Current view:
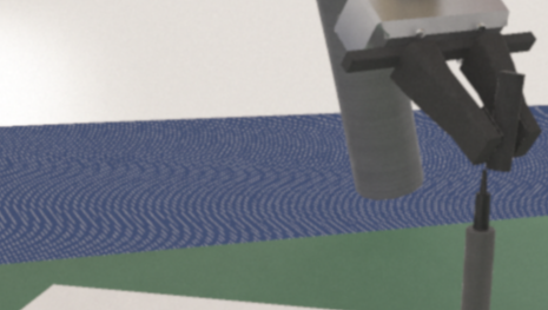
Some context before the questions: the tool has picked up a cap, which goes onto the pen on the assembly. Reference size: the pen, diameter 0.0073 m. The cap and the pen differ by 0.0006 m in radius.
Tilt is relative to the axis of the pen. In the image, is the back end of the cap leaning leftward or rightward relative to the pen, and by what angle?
Rightward, 4.5°

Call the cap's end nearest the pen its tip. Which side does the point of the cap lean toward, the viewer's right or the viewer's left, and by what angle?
The viewer's left, 4.5°

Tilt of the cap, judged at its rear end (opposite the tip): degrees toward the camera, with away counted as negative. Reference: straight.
-5.8°

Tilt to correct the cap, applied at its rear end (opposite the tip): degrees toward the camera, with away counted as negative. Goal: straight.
5.8°

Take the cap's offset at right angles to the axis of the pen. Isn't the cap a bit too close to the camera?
Yes

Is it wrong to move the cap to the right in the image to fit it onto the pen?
Yes

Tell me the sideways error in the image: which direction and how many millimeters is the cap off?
Right, 6 mm

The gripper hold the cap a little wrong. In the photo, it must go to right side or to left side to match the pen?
Left side
